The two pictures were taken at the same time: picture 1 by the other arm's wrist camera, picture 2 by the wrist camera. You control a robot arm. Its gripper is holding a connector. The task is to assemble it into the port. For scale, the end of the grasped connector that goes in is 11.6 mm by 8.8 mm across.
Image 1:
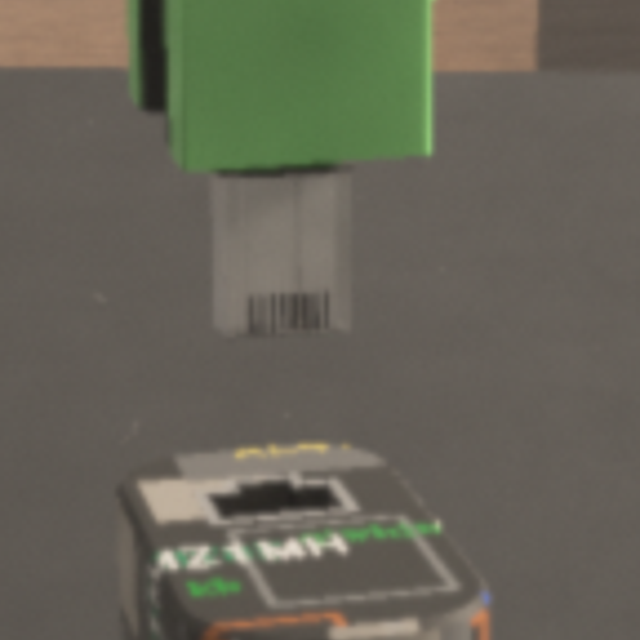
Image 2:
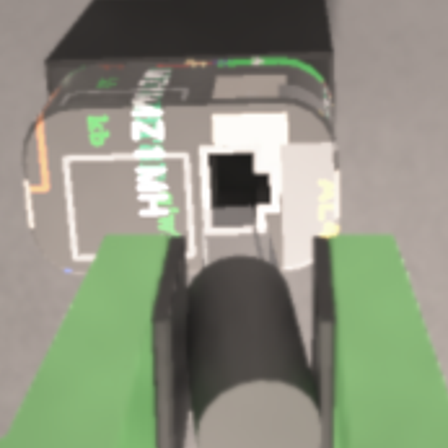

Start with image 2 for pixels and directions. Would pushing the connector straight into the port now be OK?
Not yet. Tilt the connector's back end 8° to the left, pivoting on its tip. Shift the connector 1.0 mm nearer to the camera. Then slide it straight in.
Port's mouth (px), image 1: [275, 501]
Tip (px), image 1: [282, 331]
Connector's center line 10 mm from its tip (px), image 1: [280, 223]
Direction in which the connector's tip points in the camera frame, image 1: [0.03, 0.99, 0.15]
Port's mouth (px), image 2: [232, 190]
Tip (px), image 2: [227, 246]
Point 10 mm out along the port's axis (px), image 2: [229, 218]
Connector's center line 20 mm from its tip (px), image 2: [240, 328]
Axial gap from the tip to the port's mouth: 16.7 mm
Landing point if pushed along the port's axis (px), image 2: [233, 196]
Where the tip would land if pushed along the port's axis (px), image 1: [285, 500]
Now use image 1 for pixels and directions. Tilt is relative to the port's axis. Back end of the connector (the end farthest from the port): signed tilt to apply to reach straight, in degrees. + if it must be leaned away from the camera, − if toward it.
-8°
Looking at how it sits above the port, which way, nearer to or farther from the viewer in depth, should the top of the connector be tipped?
Toward the viewer
